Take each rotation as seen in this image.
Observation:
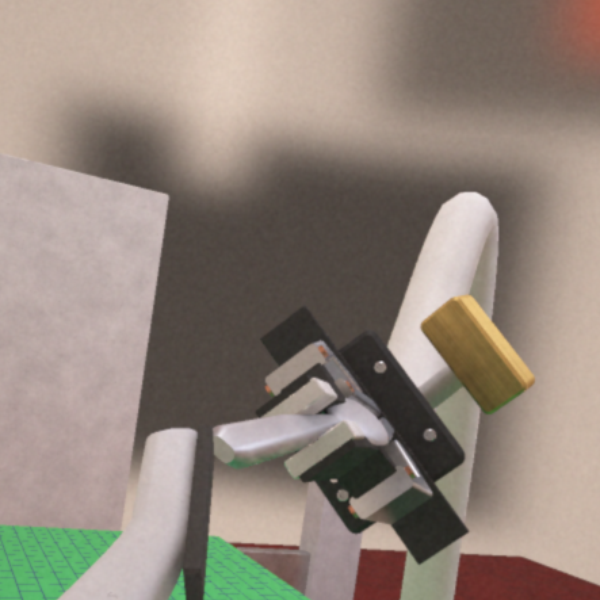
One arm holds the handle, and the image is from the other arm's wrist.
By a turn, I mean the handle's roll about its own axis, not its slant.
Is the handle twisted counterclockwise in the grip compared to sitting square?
Yes
